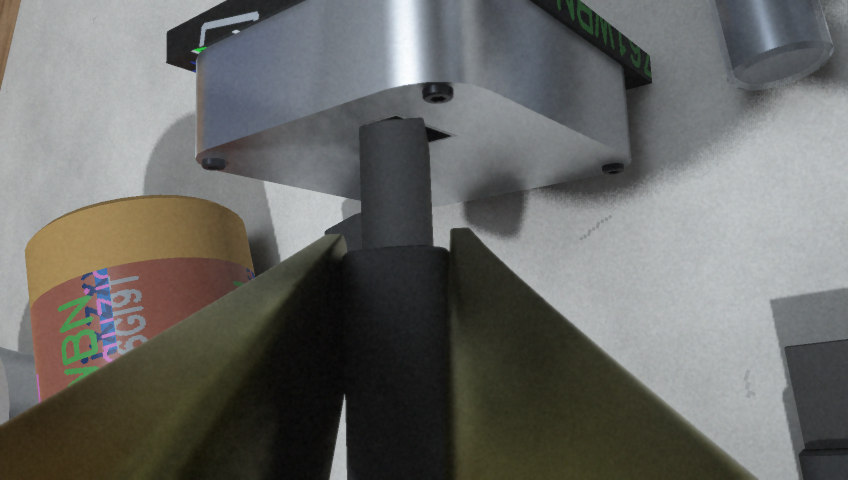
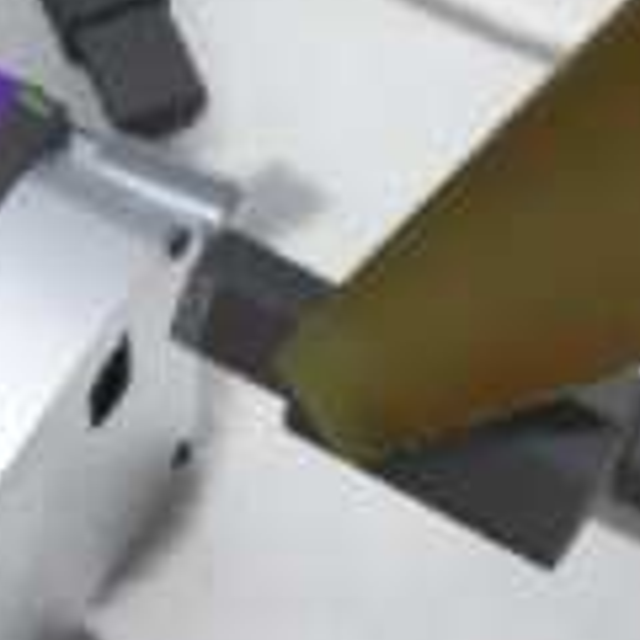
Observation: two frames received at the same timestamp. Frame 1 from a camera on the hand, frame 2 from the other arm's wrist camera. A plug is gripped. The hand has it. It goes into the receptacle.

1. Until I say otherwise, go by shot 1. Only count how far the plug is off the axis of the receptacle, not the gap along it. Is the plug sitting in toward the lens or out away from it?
in
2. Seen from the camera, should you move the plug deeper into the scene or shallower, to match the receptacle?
Deeper
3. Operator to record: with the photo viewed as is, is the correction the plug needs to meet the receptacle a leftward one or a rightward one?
Rightward
